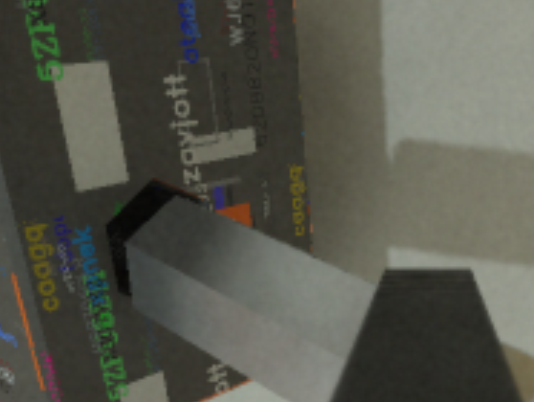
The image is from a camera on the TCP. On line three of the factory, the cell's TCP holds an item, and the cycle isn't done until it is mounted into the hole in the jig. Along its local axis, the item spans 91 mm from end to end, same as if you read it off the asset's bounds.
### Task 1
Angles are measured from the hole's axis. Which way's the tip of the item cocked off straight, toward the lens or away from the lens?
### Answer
Toward

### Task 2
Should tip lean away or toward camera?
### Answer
away

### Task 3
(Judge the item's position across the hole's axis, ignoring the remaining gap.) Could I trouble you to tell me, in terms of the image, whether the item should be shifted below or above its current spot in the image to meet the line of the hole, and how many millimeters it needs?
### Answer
Above, 2 mm

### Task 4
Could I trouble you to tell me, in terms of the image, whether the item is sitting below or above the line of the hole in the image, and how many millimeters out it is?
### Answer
Below, 2 mm

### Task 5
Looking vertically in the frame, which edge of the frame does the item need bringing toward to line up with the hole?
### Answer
The top edge

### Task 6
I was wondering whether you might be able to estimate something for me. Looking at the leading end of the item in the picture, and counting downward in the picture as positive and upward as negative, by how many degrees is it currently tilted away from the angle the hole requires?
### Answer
-6°

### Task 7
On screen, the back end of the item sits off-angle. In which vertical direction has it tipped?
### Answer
Down

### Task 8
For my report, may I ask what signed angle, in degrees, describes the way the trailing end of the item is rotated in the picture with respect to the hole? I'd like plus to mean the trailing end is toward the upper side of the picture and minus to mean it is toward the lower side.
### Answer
-6°
